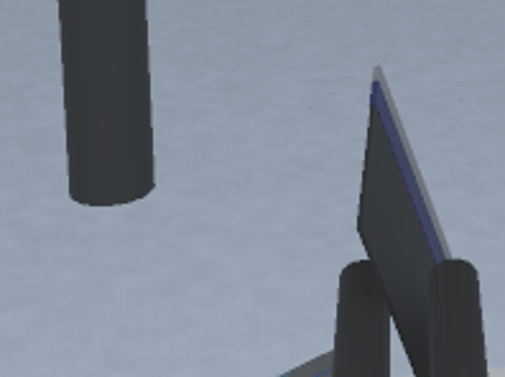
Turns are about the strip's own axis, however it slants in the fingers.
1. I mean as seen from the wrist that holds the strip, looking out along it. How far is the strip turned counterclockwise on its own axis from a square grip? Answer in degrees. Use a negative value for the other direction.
18

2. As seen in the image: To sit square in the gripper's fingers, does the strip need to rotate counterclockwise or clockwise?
Clockwise

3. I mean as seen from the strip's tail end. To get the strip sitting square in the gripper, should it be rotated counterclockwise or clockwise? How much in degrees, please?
18° clockwise
